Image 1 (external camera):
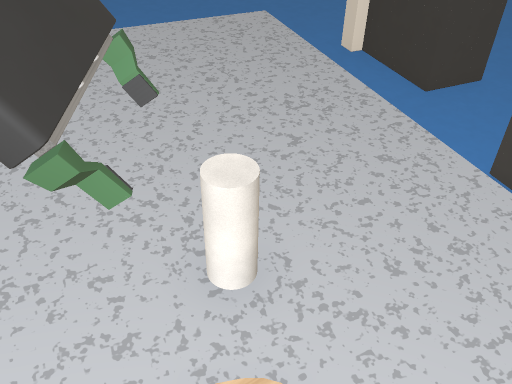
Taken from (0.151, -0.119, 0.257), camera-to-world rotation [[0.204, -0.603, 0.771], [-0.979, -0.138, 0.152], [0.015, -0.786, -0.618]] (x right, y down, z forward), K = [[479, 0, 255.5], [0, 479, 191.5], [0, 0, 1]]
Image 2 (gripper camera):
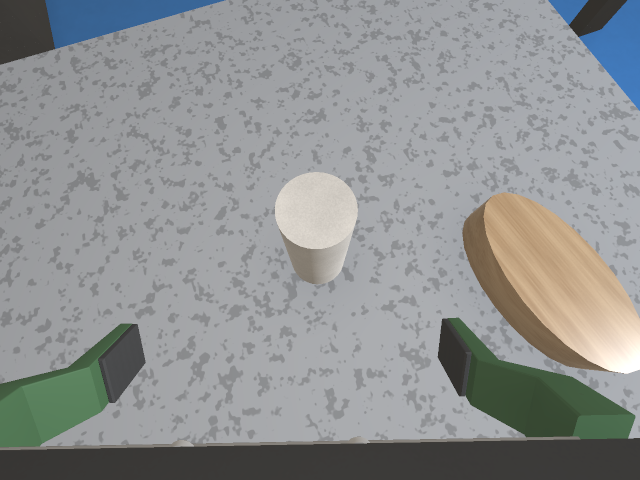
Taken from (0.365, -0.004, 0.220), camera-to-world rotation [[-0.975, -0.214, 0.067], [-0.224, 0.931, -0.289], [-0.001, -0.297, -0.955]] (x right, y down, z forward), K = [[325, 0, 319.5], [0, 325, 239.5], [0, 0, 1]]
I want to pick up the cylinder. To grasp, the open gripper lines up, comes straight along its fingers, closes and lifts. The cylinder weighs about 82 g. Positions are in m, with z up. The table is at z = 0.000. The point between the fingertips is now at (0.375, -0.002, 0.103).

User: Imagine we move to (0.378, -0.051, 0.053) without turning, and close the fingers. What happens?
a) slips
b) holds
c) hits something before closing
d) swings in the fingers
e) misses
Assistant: b

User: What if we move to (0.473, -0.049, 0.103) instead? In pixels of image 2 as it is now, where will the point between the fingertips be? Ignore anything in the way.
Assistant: (86, 165)

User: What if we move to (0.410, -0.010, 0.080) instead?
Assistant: (220, 302)
